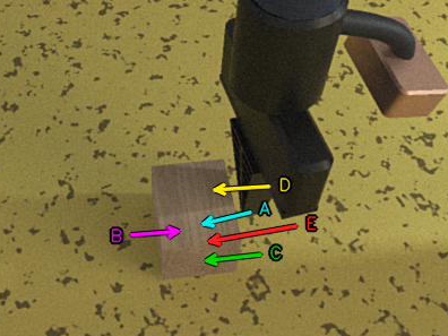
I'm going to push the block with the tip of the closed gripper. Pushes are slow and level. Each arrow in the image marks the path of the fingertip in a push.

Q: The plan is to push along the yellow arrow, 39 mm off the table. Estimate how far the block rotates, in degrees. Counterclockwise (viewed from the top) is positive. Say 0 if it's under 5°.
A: 14
